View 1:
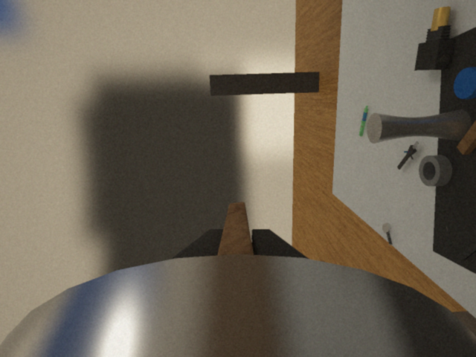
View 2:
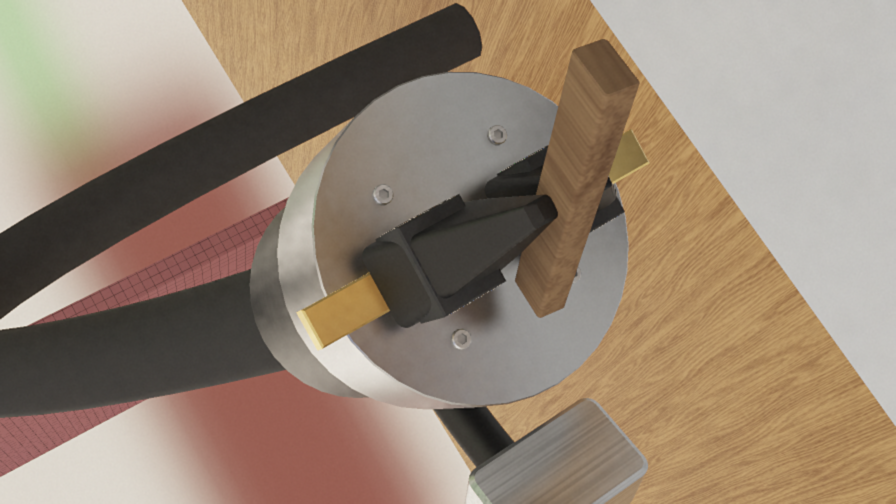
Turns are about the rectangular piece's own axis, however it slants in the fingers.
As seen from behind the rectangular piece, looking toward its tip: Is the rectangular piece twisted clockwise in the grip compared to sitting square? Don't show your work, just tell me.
No
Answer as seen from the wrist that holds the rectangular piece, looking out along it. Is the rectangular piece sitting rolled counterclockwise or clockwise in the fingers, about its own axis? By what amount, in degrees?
Counterclockwise, 8°
